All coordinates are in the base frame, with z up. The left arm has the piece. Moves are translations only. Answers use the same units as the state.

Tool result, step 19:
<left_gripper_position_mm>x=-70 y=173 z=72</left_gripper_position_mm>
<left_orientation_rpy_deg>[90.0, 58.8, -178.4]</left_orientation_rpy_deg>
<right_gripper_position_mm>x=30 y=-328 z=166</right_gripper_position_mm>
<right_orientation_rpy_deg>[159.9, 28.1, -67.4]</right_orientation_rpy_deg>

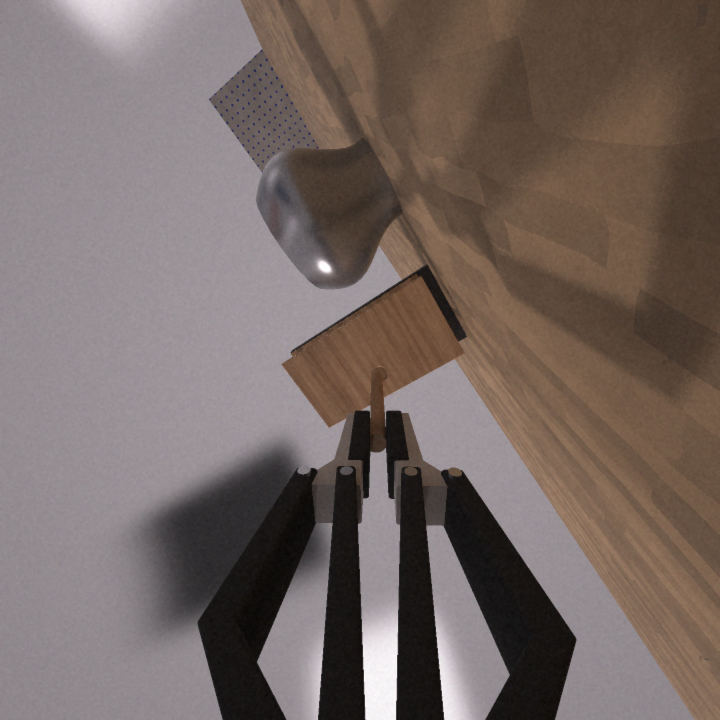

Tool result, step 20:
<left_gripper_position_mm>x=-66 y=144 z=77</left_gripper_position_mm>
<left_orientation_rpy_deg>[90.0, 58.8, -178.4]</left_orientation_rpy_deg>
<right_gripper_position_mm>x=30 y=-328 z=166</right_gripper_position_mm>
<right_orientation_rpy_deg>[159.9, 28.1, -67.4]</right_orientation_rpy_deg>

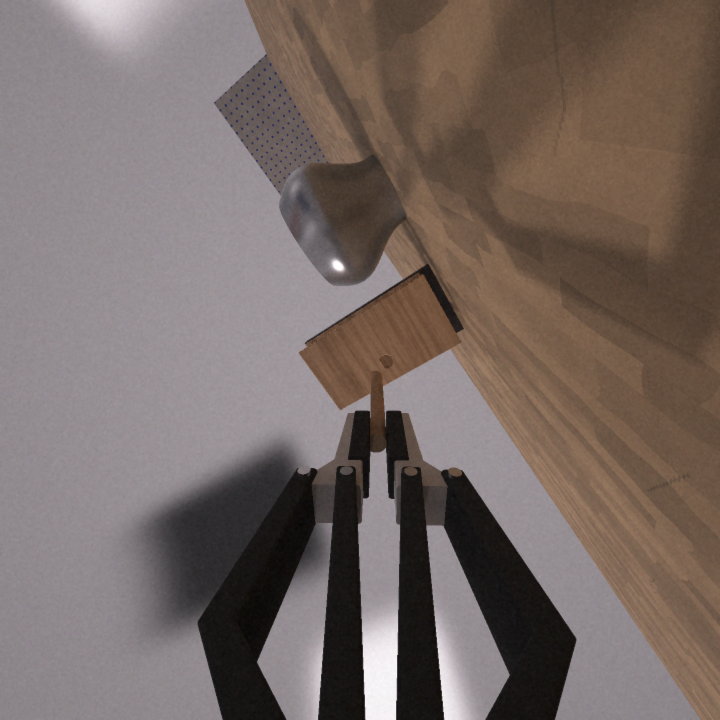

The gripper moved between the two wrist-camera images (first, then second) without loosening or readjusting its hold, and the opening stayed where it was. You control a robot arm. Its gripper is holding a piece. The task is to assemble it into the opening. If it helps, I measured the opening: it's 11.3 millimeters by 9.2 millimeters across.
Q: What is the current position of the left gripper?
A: x=-66 y=144 z=77

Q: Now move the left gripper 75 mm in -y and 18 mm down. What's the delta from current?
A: x=0 y=-75 z=-18
